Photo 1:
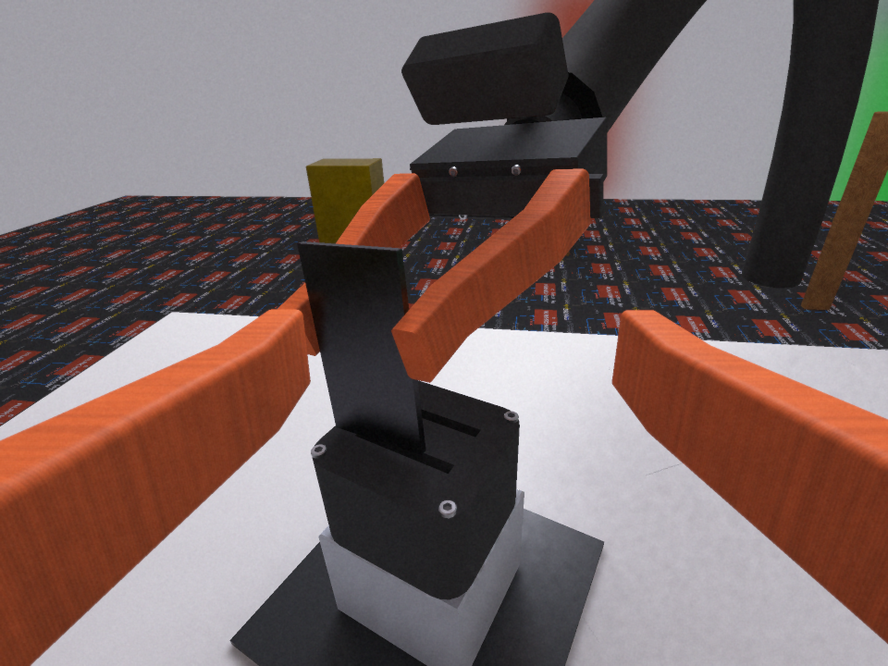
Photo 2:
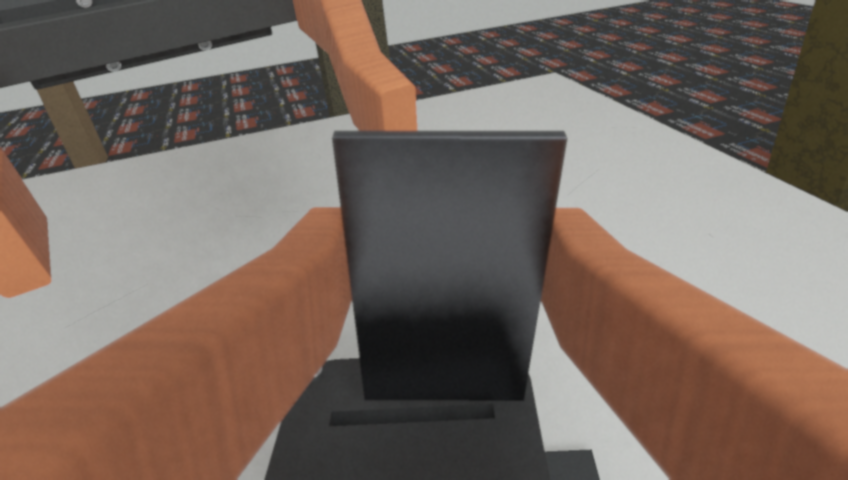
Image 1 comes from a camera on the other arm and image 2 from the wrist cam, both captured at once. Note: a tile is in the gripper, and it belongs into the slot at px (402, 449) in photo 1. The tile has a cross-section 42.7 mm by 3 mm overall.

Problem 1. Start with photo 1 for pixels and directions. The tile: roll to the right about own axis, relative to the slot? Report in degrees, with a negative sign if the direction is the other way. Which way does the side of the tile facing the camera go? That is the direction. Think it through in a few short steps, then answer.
Across its leading end, its midline runs from (338, 425) to (424, 453)
Matched to the slot, that would run from (338, 425) to (424, 453)
So it's rolled about 0°
Answer: 0

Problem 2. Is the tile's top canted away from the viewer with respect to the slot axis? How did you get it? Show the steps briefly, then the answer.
If it were straight, the tile would be seen about 49° from end-on
It's seen about 55° from end-on
Its top leans 55 - 49 = 6° away from the viewer, so its leading end points toward the viewer
Answer: yes

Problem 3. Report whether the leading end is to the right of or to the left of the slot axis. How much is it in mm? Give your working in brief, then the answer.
Leading end at (378, 438), slot at (402, 449)
Gap along the axis ≈ 3.8 mm
Pushed straight in, it lands at (379, 446)
Its miss has a component of 21.7 px to the left
Scale that way ≈ 2.55 px/mm
Offset = 21.7 / 2.55 = 8.5 mm
Answer: left, 8.5 mm

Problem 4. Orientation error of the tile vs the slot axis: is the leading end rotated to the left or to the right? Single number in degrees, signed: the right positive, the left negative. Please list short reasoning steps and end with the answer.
Leading end at (378, 438)
50 mm back along its center line: (359, 322)
If it were straight, that would be at (362, 328)
The difference has a component of 3.2 px to the left
At about 2.93 px/mm, that's 3.2 / 2.93 = 1.1 mm
Its top leans asin(1.1 / 50) = 1° that way, so its leading end points to the right
Answer: 1

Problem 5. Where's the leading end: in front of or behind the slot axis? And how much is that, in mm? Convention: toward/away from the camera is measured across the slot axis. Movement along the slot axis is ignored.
behind, 4.2 mm

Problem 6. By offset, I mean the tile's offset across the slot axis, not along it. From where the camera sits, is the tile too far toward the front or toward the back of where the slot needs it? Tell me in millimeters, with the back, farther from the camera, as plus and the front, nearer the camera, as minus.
+4.2 mm
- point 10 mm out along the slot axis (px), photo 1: (400, 430)
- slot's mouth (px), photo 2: (411, 414)
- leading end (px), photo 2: (444, 396)
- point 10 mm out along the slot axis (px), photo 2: (407, 389)
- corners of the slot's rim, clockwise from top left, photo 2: (331, 411), (493, 403), (495, 418), (328, 426)
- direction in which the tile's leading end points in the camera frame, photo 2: [0.00, 0.80, 0.60]
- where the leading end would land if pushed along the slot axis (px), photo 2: (445, 405)

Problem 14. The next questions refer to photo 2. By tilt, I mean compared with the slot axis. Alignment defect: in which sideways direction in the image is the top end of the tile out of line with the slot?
Right

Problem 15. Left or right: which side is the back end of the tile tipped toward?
Right
